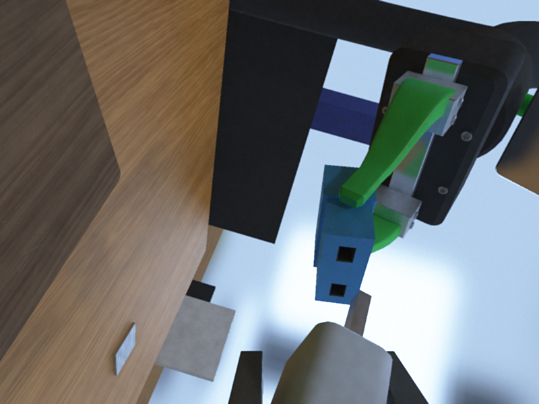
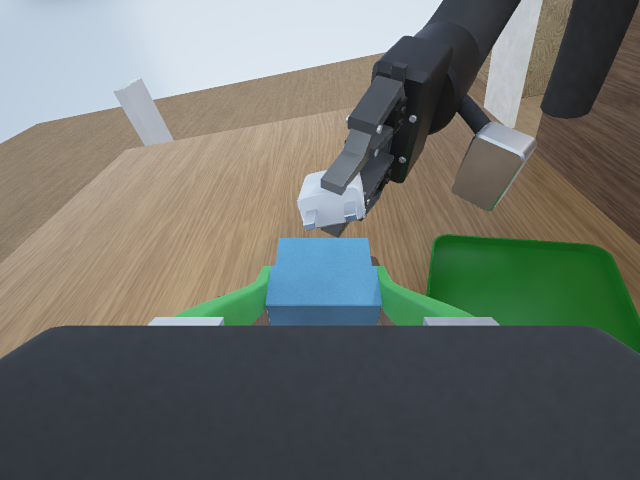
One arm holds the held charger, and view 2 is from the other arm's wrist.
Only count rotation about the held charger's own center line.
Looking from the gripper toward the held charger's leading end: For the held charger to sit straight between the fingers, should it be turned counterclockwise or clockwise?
Counterclockwise
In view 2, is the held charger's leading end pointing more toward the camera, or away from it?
Toward
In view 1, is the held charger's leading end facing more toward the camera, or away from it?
Away
